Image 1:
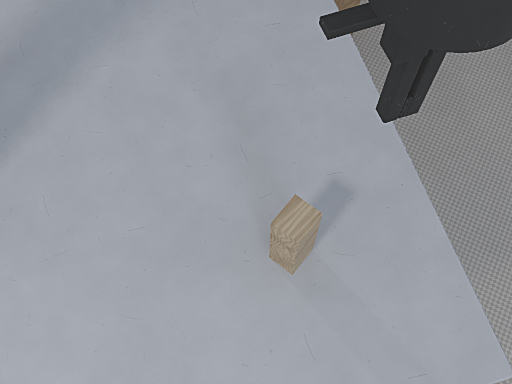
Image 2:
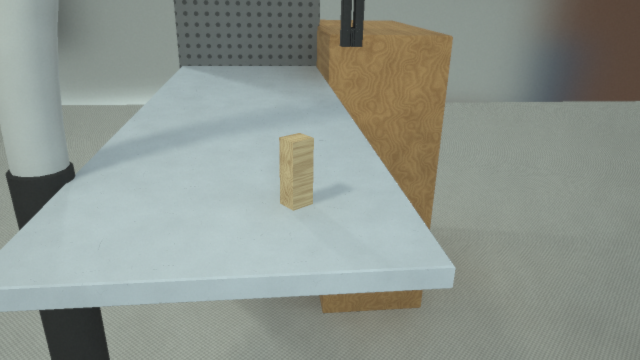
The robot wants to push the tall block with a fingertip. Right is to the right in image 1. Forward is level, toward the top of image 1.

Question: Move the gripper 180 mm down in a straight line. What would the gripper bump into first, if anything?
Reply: Nothing
